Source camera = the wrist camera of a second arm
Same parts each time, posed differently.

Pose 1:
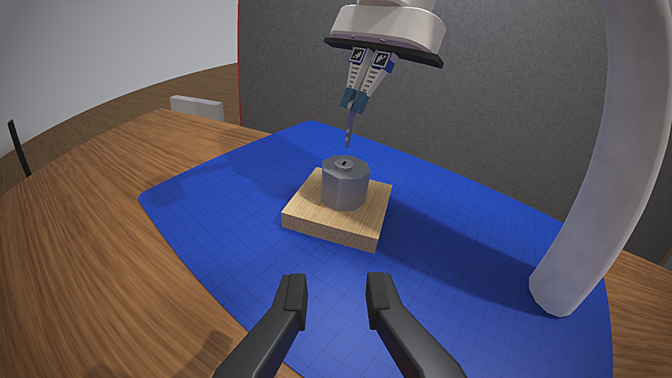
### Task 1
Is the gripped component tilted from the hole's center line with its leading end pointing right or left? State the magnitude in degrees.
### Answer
left, 1.4°

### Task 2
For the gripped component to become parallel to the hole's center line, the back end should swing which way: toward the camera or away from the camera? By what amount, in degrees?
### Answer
away, 5.5°
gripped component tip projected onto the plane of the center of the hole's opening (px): (345, 161)

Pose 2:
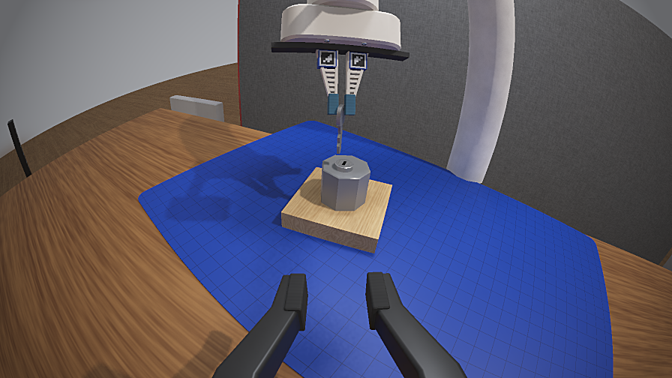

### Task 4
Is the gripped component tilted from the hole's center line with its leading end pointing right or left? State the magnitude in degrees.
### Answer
right, 1.4°

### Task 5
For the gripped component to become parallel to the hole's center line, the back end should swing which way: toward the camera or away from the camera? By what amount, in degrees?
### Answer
toward, 0.4°
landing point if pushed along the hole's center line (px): (337, 162)

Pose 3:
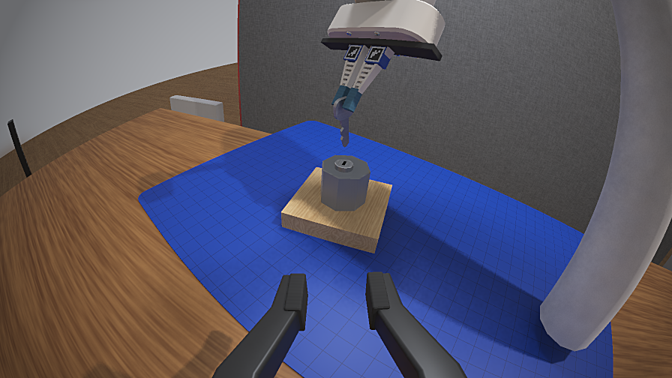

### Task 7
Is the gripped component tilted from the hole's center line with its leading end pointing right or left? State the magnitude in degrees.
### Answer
right, 6.0°

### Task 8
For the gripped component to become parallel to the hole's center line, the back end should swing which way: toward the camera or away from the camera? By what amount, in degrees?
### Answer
away, 10.6°
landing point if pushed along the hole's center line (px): (342, 167)
